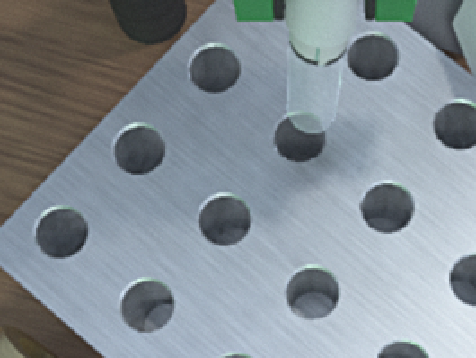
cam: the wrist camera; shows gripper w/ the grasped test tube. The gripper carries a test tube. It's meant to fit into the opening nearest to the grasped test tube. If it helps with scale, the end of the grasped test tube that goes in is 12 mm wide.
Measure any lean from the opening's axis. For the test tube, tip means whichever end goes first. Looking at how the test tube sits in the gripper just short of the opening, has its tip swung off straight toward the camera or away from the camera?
Its tip has swung 3° toward the camera.
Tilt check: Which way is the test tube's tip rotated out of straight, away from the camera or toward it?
The tip is rotated 3° toward the camera.
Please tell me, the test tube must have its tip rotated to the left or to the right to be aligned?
To the right.
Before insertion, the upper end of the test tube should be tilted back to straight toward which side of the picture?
Left
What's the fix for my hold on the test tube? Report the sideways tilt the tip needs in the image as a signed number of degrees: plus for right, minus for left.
6°
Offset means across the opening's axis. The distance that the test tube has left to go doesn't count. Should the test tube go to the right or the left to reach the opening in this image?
The left
